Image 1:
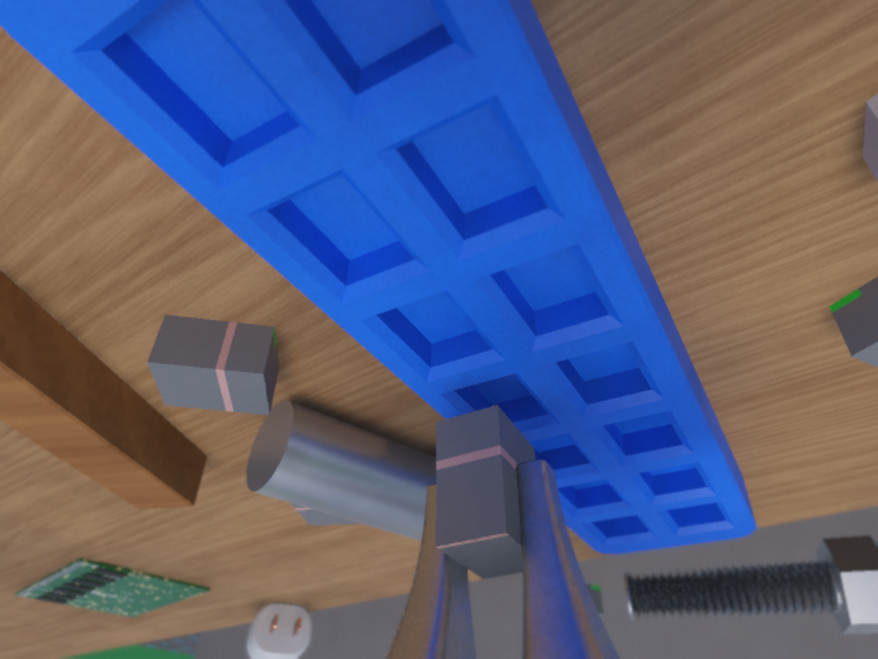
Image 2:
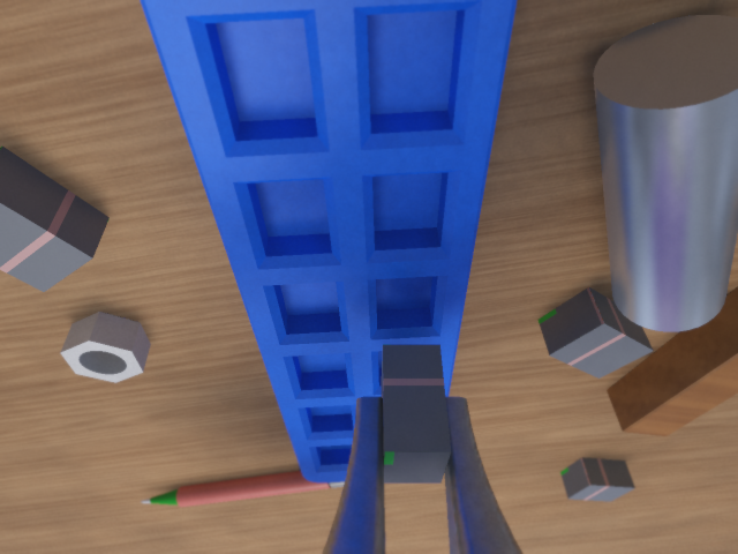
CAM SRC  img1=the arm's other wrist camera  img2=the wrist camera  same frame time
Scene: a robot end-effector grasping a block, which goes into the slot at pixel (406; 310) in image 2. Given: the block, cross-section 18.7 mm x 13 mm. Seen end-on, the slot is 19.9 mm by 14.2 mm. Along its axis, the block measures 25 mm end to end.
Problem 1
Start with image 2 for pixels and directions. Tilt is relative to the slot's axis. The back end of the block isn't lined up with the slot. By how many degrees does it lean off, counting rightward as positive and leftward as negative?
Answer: -3°
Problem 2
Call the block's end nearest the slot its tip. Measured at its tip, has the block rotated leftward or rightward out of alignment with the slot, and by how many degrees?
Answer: Rightward, 3°
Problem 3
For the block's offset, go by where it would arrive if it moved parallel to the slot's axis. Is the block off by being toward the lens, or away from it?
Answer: Away from the lens, 8.3 mm.
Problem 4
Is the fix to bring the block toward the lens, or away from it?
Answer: Toward the lens, 8.3 mm.
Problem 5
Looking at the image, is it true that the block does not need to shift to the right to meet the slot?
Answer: No
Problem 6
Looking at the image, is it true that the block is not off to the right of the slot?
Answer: Yes
